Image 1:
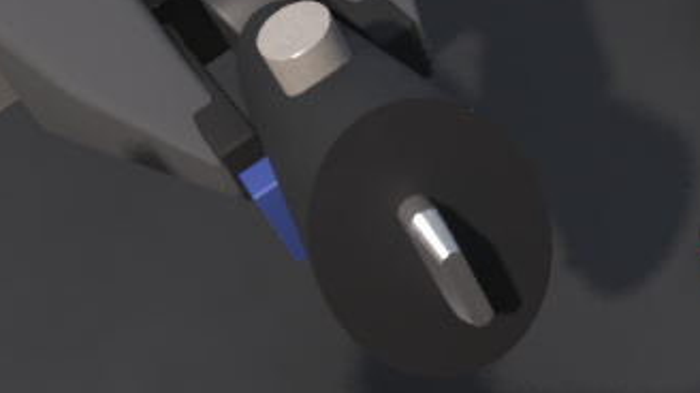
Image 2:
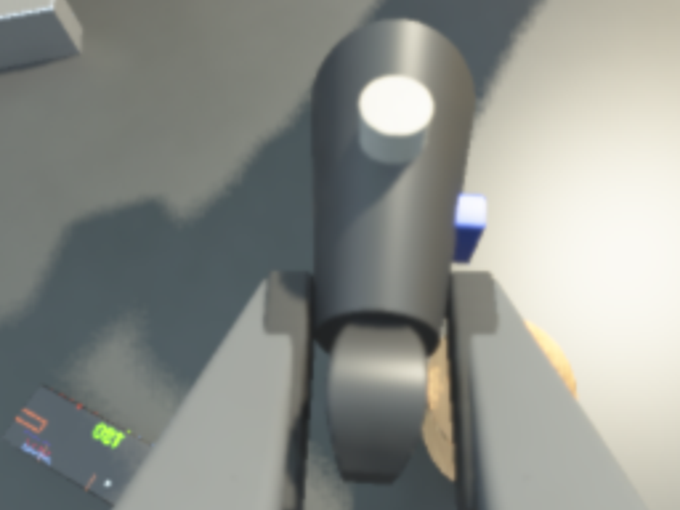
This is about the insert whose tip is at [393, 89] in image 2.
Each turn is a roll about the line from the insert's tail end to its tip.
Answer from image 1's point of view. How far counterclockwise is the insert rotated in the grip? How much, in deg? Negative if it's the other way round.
2.3

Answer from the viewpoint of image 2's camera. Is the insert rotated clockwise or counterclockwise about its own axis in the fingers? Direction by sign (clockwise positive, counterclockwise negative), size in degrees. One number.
2.3

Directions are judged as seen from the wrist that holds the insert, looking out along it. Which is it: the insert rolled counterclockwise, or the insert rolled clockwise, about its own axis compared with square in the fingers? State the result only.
Clockwise
